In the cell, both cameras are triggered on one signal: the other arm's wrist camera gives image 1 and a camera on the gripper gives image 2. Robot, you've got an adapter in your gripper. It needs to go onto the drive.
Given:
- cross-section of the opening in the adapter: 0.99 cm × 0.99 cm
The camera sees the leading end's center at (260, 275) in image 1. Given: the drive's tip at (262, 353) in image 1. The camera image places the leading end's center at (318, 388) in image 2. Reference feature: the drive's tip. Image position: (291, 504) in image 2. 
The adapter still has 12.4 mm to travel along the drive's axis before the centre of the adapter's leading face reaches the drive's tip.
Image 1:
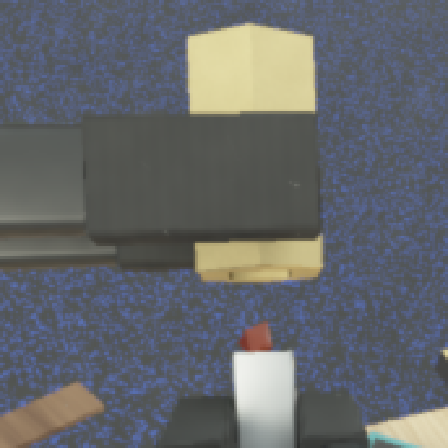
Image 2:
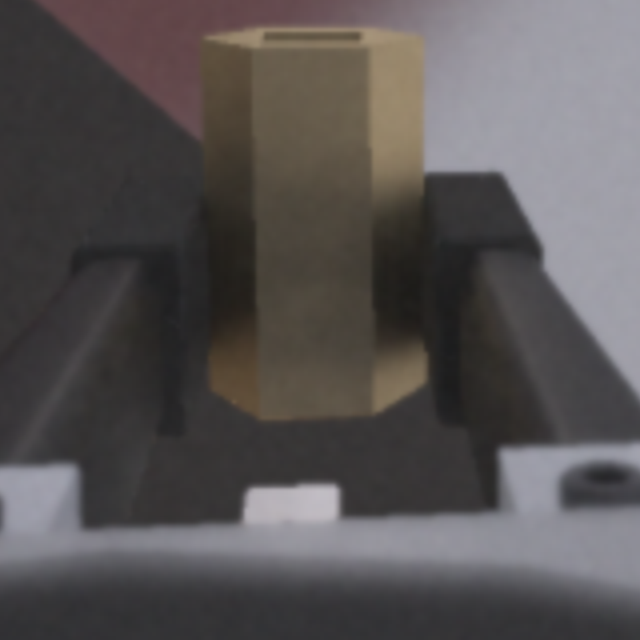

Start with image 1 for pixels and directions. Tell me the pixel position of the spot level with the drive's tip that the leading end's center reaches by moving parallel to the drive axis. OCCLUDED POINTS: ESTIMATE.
(263, 353)

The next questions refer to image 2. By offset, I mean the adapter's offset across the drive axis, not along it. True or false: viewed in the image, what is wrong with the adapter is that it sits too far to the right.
True

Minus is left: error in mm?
3 mm

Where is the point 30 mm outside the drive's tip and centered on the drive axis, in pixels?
(285, 222)

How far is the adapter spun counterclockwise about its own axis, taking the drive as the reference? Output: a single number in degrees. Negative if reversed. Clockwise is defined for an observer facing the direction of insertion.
0

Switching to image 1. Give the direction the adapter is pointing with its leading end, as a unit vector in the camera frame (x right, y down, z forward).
[0.05, 1.00, -0.03]

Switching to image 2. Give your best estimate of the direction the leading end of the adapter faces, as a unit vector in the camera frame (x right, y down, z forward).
[0.00, 0.99, 0.15]

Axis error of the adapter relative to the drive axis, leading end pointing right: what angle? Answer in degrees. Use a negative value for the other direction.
0

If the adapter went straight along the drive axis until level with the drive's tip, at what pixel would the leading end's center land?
(320, 502)

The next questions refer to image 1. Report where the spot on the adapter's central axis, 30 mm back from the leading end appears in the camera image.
(252, 88)

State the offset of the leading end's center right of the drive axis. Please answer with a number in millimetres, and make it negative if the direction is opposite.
0
